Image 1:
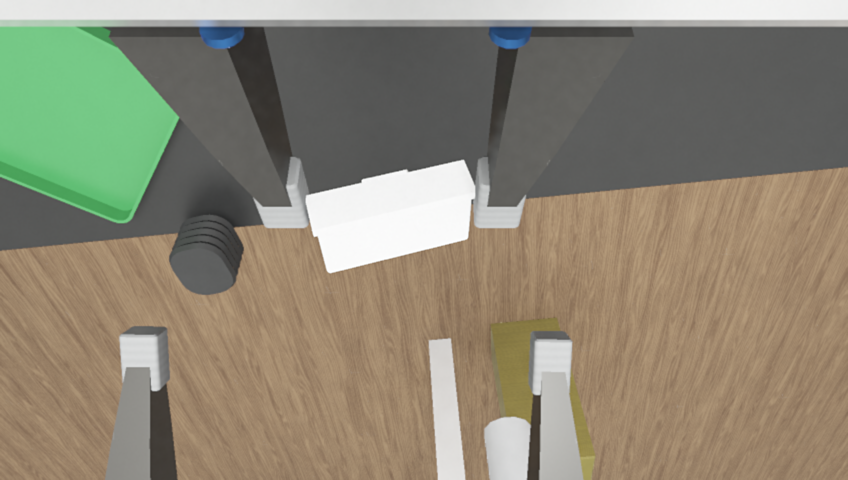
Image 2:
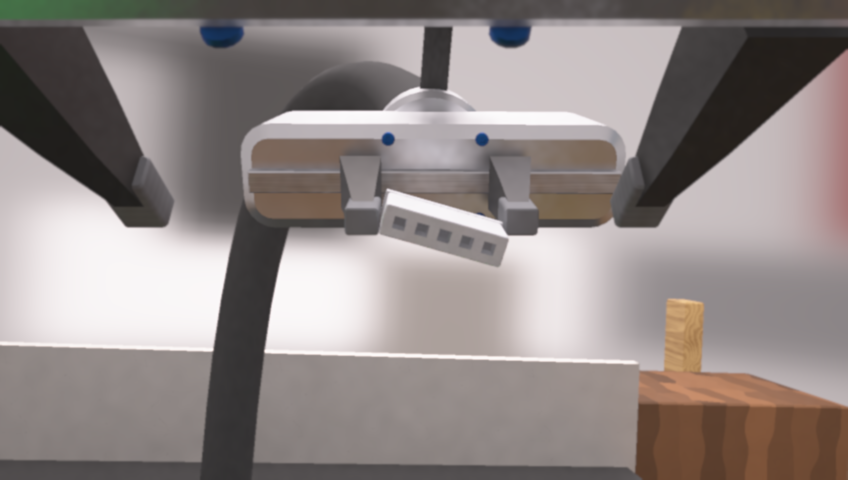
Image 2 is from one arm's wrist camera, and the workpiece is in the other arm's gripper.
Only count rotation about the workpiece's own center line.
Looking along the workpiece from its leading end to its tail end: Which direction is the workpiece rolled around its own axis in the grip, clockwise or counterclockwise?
Clockwise
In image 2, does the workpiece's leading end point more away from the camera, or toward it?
Toward
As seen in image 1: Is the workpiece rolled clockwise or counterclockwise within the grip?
Counterclockwise
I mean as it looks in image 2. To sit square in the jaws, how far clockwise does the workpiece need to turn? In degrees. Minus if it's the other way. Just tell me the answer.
-16.2
